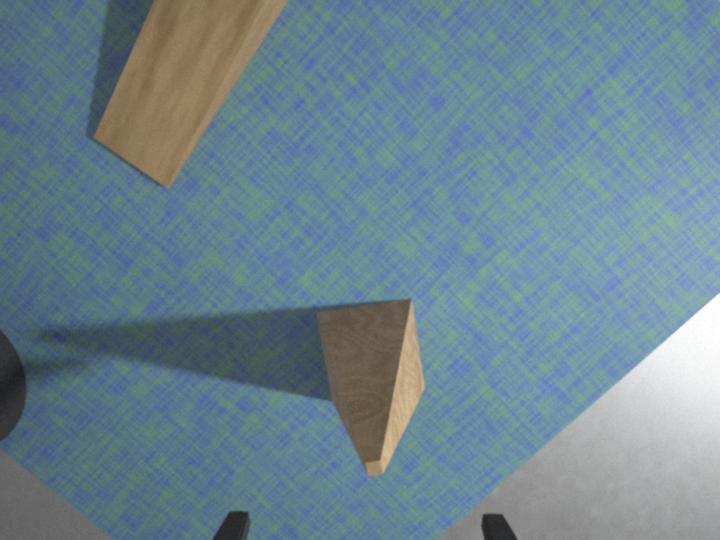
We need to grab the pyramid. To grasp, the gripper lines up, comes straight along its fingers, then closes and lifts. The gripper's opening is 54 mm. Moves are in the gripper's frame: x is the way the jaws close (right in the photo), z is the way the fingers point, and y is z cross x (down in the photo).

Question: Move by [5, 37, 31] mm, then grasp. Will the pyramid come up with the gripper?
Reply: No.
